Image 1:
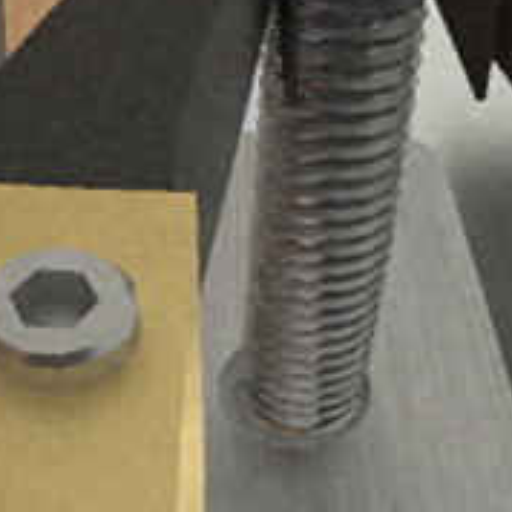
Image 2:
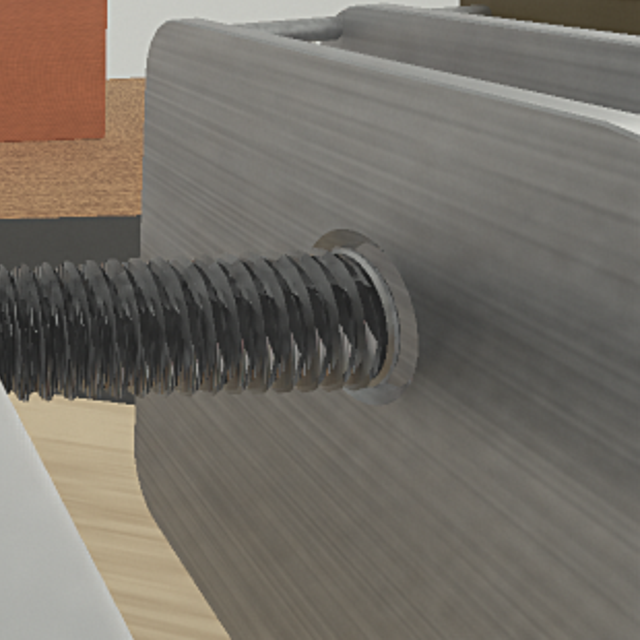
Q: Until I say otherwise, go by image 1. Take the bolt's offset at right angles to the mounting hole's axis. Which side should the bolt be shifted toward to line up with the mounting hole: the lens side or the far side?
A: the far side
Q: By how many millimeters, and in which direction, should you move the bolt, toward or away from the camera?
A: 1.7 mm away from the camera
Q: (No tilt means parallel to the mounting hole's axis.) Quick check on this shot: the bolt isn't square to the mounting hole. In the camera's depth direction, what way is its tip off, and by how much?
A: Toward the camera, 3°
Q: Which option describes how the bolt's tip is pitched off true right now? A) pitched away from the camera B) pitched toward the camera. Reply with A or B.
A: B
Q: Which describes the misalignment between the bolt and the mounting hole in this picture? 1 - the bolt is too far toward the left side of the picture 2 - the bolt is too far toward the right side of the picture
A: 2
